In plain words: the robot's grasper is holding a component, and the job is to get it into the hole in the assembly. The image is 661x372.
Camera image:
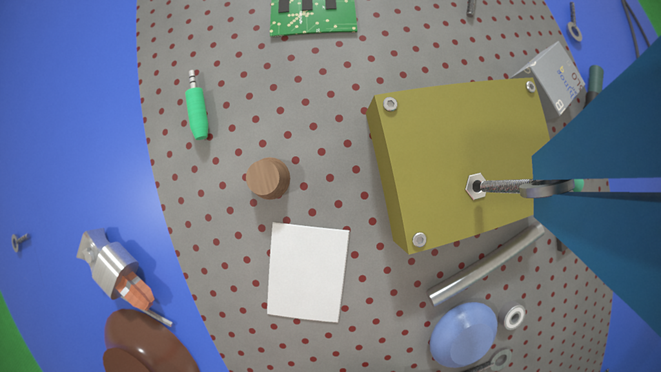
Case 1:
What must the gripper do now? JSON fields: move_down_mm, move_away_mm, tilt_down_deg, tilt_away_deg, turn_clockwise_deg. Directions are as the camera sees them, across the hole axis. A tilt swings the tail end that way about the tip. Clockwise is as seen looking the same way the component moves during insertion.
{"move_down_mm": 0.0, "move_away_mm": 0.0, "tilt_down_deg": 0, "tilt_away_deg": 0, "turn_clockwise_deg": 0}
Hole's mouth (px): [477, 186]
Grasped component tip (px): [484, 186]
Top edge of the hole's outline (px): [477, 180]
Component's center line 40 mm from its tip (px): [548, 186]
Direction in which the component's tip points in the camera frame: [0.00, 0.00, 1.00]
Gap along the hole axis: 5.9 mm
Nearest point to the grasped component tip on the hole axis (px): [484, 186]
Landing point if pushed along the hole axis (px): [477, 186]
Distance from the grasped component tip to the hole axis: 0.0 mm
